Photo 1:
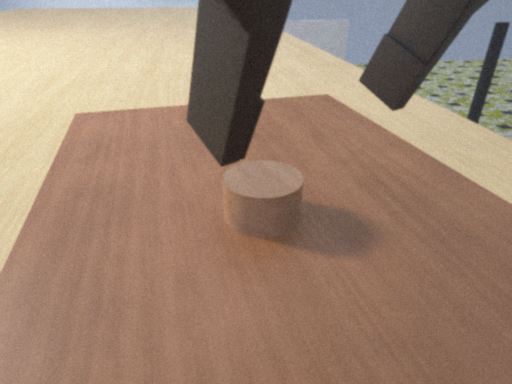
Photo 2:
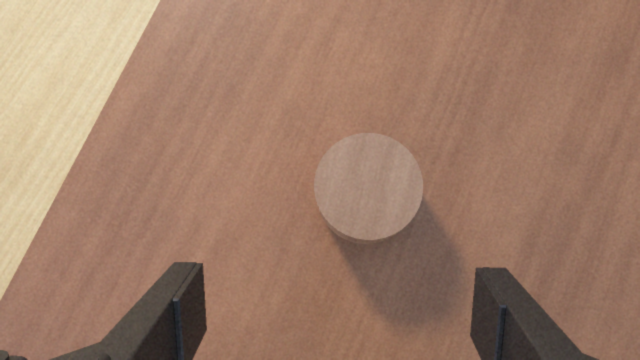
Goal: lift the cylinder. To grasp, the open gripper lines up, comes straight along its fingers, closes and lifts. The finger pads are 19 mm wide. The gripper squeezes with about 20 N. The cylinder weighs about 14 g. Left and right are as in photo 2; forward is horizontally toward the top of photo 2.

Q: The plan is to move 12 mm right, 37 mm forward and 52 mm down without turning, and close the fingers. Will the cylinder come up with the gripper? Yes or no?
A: Yes
